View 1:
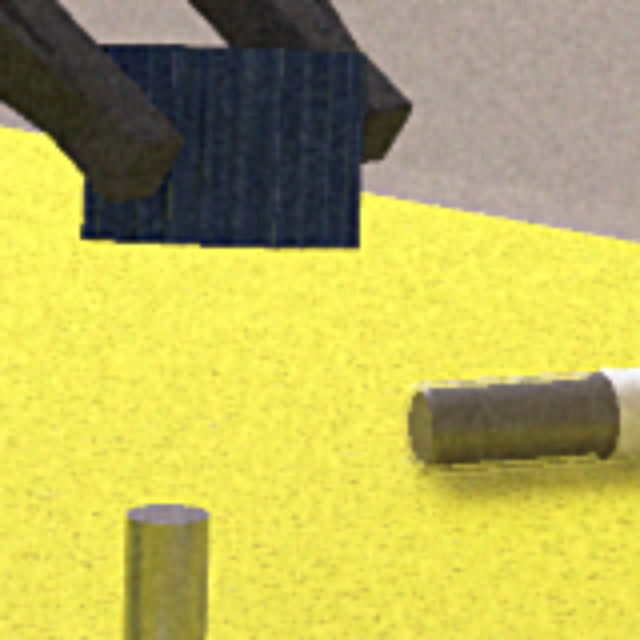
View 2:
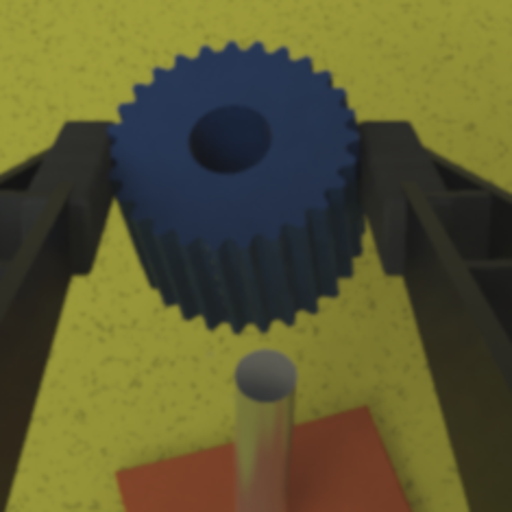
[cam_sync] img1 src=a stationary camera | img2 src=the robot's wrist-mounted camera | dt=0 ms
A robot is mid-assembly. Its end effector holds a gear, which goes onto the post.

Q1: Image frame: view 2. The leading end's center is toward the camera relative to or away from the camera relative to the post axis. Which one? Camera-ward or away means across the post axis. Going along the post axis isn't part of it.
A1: Away

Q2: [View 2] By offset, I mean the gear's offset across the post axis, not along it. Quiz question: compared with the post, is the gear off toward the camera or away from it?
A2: Away from it

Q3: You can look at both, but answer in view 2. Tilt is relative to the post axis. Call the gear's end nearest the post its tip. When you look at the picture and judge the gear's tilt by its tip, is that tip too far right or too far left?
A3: The tip is too far right.

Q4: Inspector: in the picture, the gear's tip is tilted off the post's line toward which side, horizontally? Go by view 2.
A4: Right

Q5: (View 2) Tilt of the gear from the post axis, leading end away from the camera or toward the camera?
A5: Away

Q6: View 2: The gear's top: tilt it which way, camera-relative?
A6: Away from the camera.
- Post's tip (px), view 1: (167, 513)
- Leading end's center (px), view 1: (220, 244)
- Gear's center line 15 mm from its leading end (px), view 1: (227, 89)
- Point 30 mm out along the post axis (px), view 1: (176, 211)
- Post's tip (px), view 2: (265, 375)
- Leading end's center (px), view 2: (250, 232)
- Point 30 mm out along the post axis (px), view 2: (270, 244)
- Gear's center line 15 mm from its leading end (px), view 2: (234, 160)
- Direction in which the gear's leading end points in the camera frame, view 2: [0.12, 0.69, 0.71]
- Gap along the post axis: 27.0 mm
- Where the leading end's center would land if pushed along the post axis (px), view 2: (249, 351)
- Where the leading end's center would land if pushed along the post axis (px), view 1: (212, 516)

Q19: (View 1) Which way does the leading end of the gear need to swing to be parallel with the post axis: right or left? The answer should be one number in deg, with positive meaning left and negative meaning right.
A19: -1
